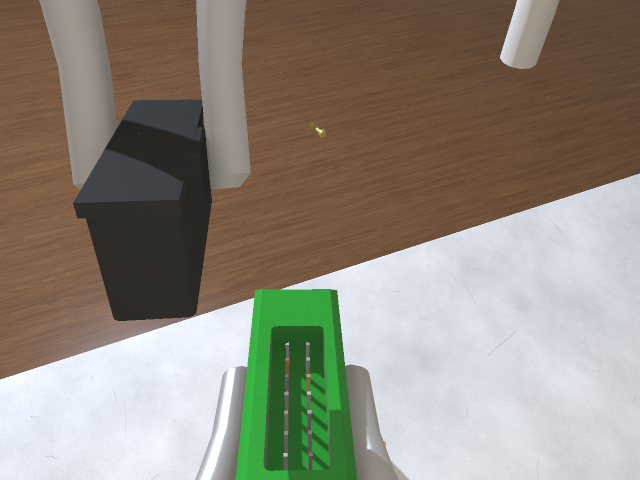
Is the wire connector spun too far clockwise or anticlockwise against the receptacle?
anticlockwise

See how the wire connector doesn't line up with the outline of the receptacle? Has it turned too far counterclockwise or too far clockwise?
counterclockwise

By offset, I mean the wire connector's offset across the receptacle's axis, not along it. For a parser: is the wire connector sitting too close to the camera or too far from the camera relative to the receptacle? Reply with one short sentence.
It is too far from the camera.

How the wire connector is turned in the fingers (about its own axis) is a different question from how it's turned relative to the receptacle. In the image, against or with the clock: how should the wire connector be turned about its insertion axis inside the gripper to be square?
against the clock

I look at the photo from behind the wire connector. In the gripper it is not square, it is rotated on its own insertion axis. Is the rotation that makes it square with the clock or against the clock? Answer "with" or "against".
against

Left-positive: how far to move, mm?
-19.3 mm

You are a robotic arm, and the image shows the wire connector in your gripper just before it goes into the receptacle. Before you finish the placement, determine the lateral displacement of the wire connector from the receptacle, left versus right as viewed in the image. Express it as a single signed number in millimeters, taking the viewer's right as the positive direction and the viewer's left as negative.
-19.3 mm

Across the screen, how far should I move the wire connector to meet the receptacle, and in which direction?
19.3 mm to the right
